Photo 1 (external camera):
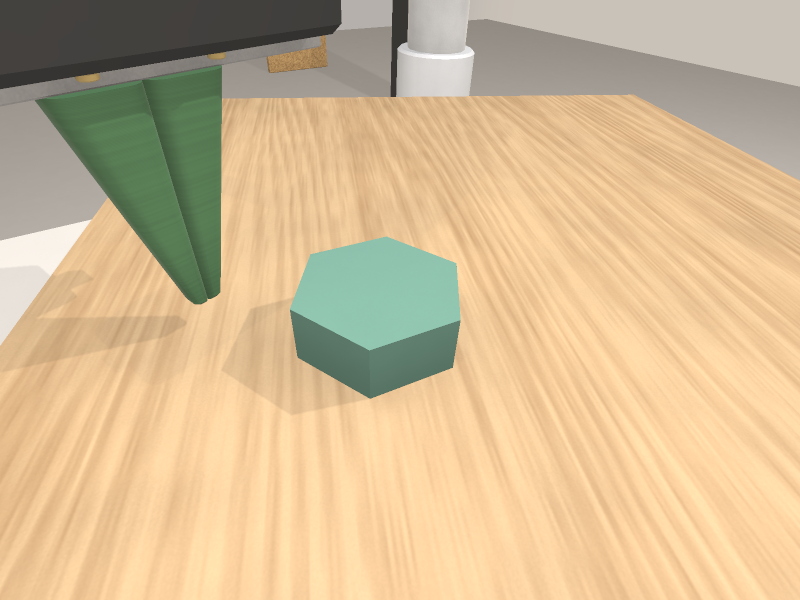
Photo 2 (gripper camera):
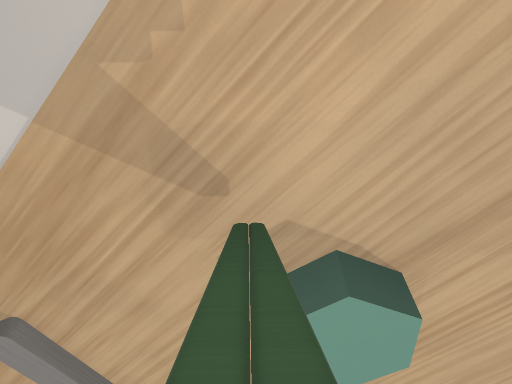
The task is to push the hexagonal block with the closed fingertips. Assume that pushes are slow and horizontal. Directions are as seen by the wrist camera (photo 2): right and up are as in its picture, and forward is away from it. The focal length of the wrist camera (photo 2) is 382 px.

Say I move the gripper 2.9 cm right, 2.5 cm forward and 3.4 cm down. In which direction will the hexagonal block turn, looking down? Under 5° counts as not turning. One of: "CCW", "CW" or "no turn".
no turn
